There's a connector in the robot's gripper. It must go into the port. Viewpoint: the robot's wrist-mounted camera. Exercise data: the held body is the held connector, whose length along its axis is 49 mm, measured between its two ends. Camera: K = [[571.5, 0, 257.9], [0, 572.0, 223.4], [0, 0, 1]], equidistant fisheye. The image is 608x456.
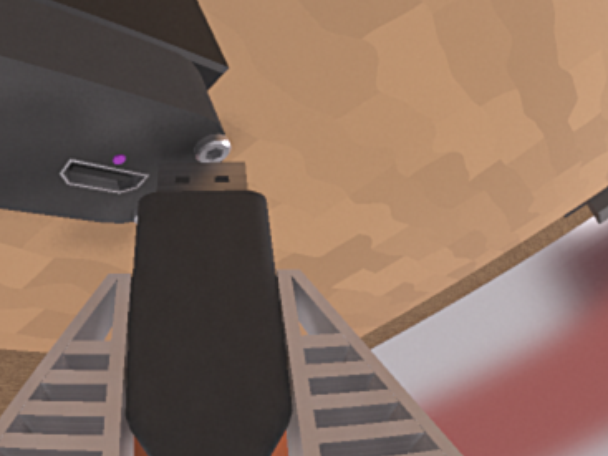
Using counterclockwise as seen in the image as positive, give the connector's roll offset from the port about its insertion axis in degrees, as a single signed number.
37.6

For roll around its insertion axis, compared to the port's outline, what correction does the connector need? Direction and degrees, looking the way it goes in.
Clockwise 37.6°

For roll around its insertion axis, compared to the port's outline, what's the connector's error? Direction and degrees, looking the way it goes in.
Counterclockwise 37.6°

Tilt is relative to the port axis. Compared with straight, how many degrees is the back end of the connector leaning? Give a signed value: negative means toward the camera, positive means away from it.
-13.9°

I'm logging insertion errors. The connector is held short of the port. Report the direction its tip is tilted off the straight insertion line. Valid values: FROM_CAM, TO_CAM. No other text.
FROM_CAM

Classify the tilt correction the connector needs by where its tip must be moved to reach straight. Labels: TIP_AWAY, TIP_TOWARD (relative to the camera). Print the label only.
TIP_TOWARD

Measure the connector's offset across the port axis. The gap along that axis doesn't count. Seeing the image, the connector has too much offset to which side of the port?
The right

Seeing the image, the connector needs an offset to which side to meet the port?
The left

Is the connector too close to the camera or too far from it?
Too far

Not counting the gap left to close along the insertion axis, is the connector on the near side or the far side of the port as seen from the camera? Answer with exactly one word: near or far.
far

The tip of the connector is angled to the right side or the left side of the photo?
It is angled to the right side.

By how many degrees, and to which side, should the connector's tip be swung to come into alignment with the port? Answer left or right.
14.7 degrees, left

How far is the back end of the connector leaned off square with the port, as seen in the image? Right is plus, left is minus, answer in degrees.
-14.7°
